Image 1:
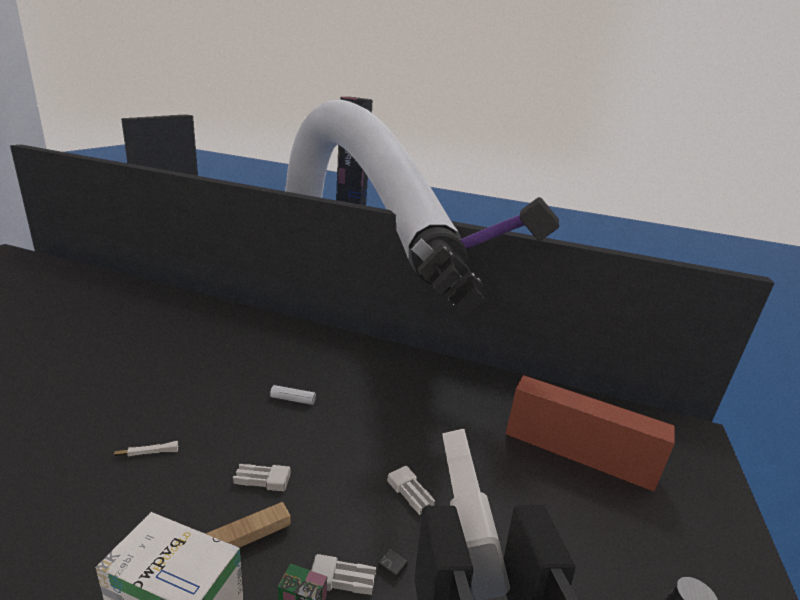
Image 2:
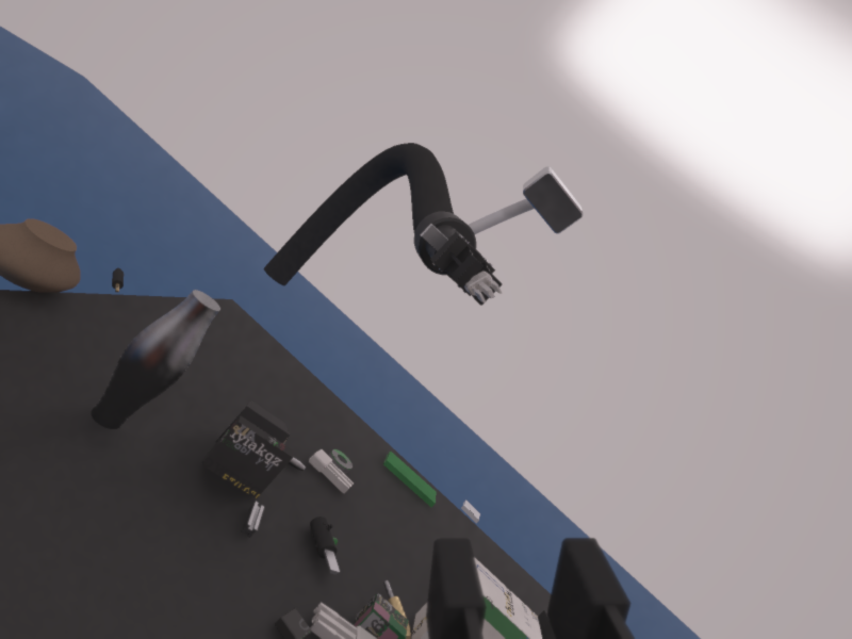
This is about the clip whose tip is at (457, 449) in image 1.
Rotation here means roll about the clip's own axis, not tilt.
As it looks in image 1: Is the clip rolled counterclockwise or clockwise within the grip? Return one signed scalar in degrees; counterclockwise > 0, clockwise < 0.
19

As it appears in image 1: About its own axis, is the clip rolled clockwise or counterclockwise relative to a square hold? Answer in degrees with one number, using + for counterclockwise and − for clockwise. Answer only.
19

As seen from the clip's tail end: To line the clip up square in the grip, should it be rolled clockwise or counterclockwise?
clockwise
